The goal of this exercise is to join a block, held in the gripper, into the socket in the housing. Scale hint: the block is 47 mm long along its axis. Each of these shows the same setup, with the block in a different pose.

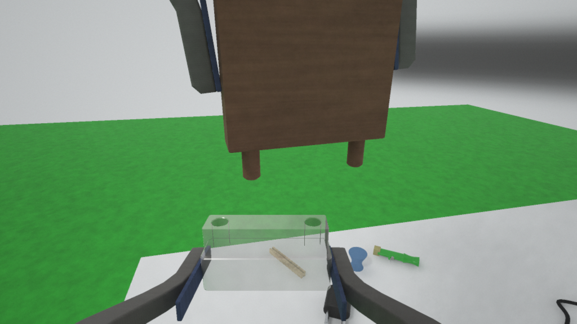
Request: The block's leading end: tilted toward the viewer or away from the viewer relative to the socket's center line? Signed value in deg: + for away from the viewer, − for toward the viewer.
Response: 4
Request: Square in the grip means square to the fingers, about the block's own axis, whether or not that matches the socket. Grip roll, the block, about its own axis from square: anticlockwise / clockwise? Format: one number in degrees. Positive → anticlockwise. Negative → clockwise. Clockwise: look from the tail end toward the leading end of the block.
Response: 3
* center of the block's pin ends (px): (305, 171)
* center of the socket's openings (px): (266, 221)
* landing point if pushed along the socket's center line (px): (304, 234)
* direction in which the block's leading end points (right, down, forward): [0.00, 0.93, 0.36]

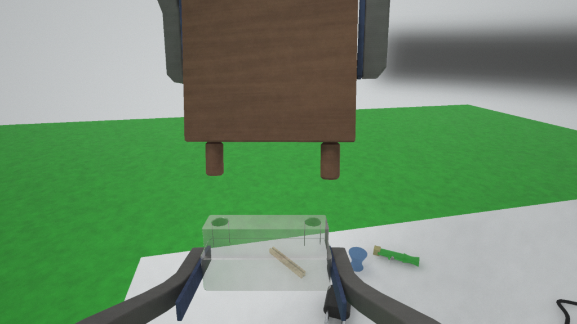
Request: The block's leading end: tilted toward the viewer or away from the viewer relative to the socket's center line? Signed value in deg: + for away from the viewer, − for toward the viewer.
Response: -13
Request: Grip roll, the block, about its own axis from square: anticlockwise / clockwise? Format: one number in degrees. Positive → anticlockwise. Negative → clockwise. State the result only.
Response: 0
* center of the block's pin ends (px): (269, 177)
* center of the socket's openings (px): (266, 221)
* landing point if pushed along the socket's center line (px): (271, 248)
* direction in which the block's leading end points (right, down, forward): [0.00, 1.00, 0.07]

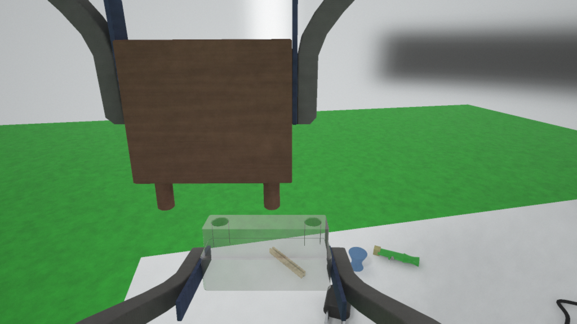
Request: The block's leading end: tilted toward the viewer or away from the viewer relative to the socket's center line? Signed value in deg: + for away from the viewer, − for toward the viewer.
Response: -3
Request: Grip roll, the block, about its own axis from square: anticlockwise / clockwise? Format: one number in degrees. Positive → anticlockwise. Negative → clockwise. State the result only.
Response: 0
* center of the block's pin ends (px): (219, 208)
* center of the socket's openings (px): (266, 221)
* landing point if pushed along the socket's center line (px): (221, 236)
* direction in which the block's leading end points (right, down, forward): [0.01, 0.97, 0.25]

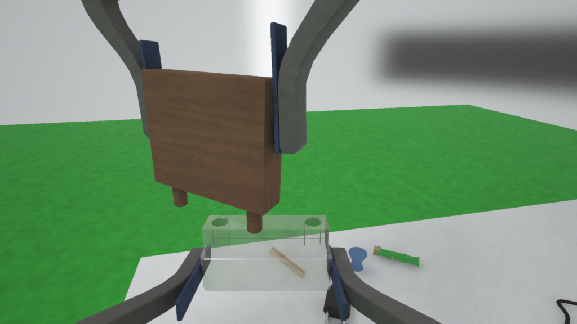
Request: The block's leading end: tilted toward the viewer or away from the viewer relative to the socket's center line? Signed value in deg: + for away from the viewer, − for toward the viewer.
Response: 3
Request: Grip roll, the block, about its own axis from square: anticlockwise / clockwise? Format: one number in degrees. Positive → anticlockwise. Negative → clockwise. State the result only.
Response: 0
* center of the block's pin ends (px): (215, 216)
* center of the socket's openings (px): (266, 221)
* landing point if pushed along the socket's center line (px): (215, 222)
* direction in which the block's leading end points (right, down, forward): [-0.04, 0.94, 0.34]

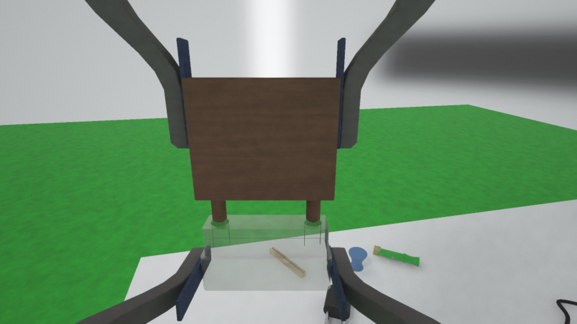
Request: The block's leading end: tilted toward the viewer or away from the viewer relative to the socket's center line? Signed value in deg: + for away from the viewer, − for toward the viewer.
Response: 0
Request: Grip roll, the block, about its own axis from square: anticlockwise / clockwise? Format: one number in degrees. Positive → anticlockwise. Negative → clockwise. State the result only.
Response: 0
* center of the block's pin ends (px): (266, 219)
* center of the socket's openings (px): (266, 221)
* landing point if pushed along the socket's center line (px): (266, 221)
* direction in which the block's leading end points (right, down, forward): [0.00, 0.95, 0.30]
